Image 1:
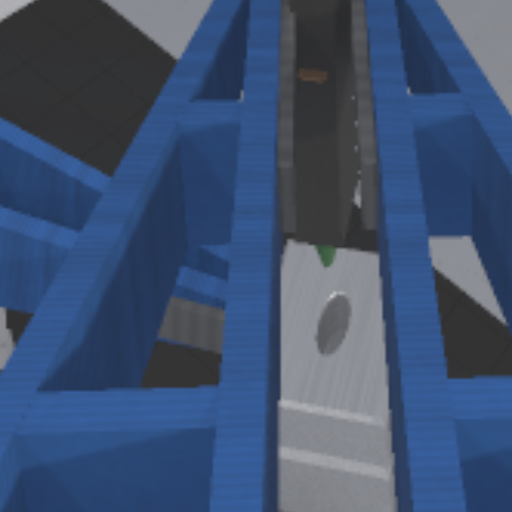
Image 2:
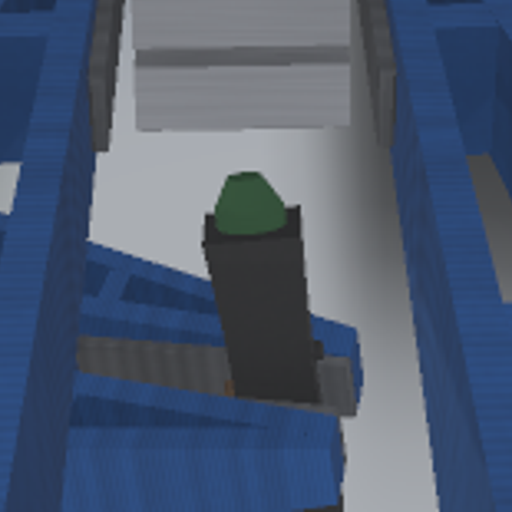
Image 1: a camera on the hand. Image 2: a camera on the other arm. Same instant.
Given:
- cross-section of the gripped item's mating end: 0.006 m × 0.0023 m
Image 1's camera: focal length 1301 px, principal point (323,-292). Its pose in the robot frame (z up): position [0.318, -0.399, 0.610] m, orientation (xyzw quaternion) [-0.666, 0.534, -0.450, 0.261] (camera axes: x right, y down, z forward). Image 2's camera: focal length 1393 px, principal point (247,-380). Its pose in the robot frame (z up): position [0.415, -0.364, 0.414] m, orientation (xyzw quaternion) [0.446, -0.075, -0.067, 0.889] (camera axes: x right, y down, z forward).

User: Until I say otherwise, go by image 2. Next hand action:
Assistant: Swing the gripped item's rear end 7° left, pivoting on its leading end. Twist it 3° clockwise, as seen from its rear end. Then push it straight in.
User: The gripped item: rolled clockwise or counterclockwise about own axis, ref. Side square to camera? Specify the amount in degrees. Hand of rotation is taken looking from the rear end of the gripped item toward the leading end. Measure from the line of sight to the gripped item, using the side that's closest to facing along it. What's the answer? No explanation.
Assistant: 8° counterclockwise
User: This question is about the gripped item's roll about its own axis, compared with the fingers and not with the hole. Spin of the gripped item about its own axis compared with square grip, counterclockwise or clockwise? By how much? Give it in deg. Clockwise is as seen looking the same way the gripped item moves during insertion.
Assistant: 12° clockwise
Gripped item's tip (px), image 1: (329,254)
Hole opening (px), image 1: (333,323)
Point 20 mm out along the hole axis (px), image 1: (319,158)
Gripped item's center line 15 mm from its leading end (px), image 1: (324,110)
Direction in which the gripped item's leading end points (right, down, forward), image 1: [0.02, 0.94, 0.35]
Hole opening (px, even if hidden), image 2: (242,85)
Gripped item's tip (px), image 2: (244,176)
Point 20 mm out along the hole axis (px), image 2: (245,291)
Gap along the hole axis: 8.7 mm
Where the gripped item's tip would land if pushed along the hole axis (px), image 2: (242,84)
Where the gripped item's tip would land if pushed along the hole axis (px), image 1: (334,323)
